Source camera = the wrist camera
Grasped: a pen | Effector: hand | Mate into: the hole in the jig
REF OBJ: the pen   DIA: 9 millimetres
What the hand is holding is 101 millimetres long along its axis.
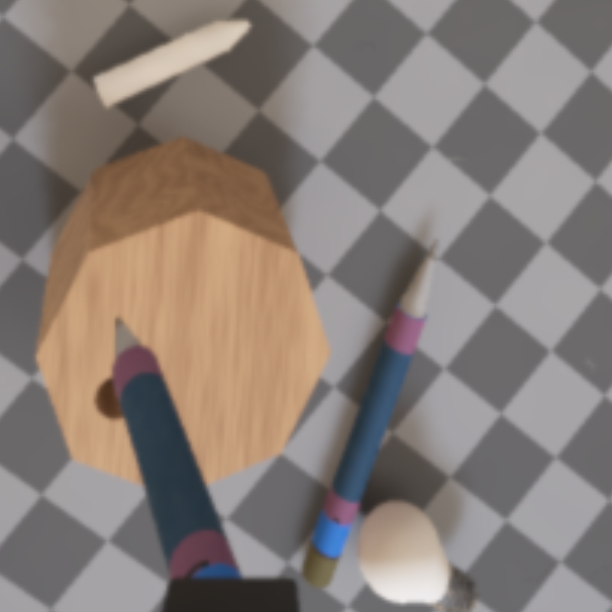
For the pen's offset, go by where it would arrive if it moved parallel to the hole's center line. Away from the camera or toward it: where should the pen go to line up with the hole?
Away from it

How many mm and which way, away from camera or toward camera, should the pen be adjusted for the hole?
22 mm away from the camera.

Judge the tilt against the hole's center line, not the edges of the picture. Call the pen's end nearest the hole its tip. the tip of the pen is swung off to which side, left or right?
left

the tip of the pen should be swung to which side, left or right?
right

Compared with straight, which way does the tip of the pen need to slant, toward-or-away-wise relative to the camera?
Toward the camera

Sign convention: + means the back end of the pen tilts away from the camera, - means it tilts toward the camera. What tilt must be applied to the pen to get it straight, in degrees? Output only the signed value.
+3
